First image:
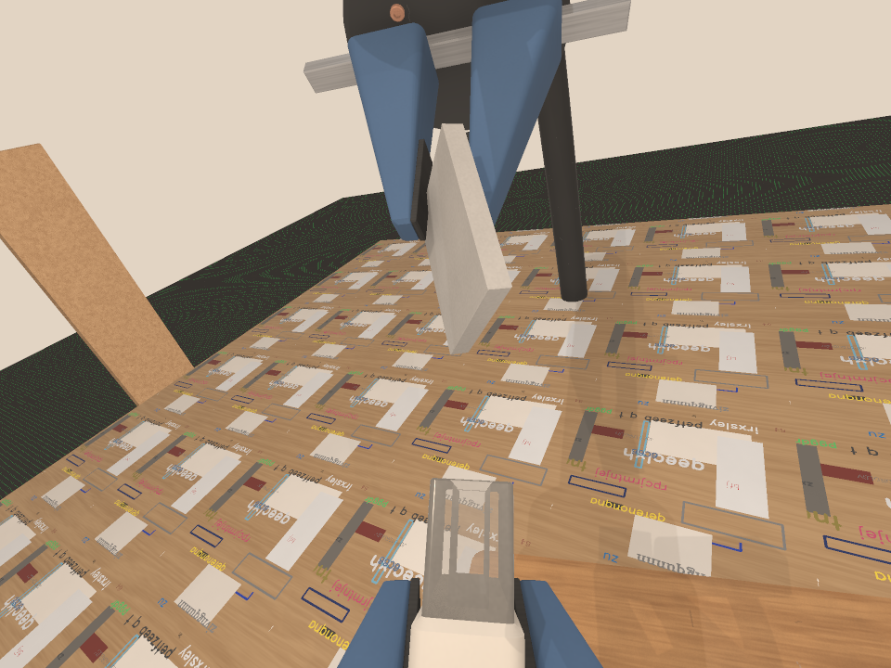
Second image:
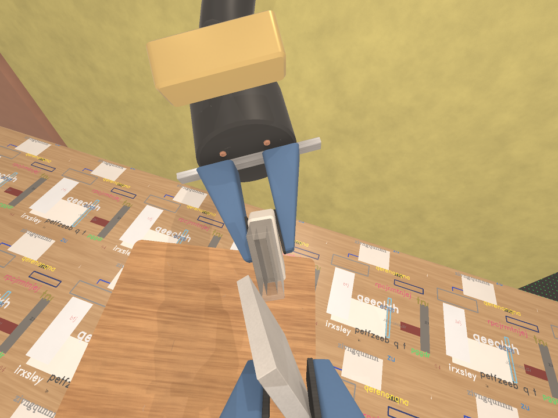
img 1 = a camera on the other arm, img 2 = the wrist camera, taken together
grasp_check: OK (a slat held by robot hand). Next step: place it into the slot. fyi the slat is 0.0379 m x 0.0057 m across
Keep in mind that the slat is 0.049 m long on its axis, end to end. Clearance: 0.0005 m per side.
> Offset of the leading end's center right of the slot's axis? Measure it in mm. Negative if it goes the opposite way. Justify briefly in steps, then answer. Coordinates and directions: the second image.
Leading end at [262, 309], slot at [266, 268]
Gap along the axis ≈ 38.0 mm
Pushed straight in, it lands at [265, 264]
Its miss has a component of 1.3 px left
Scale that way ≈ 1.69 px/mm
Offset = 1.3 / 1.69 = 0.8 mm
Final answer: -0.8
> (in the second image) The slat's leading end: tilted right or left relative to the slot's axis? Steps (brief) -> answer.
Leading end at [262, 309]
30 mm back along its center line: [279, 361]
If it were straight, that would be at [257, 368]
The difference has a component of 20.9 px right
At about 2.88 px/mm, that's 20.9 / 2.88 = 7.3 mm
Its back end leans asin(7.3 / 30) = 14° that way, so its leading end points left
Final answer: left
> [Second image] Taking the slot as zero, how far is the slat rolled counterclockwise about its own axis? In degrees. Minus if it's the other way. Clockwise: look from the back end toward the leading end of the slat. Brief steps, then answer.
Across its leading end, its midline runs from [256, 312] to [267, 305]
Matched to the slot, that would run from [255, 311] to [267, 307]
So it's rolled about 15° counterclockwise
Final answer: 15
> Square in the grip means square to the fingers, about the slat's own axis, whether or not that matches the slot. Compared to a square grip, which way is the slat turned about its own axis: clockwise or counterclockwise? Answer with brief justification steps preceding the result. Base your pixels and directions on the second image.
Across its leading end, its midline runs from [256, 312] to [267, 305]
Square in the fingers, that would run from [255, 310] to [268, 308]
So it's rolled about 26° counterclockwise
Final answer: counterclockwise
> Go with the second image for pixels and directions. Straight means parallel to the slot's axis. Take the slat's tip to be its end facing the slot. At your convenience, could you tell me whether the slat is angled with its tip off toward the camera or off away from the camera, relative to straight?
Away
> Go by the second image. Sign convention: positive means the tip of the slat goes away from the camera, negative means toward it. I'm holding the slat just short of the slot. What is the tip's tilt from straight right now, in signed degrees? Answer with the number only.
5
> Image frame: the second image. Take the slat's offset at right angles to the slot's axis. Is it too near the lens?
Yes
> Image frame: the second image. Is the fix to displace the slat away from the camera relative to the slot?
Yes
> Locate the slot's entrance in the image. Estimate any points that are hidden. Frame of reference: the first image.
[471, 486]
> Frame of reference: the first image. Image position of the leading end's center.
[476, 326]
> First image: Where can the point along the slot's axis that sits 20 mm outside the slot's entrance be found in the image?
[474, 398]
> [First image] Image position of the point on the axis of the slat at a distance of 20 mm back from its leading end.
[459, 259]
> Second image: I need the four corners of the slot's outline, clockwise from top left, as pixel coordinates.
[253, 240], [265, 238], [277, 294], [266, 296]
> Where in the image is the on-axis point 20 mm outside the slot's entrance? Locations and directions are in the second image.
[264, 289]
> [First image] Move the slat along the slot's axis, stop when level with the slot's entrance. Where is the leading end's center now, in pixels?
[472, 485]
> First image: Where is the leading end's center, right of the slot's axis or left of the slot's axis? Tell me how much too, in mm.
right, 0.1 mm
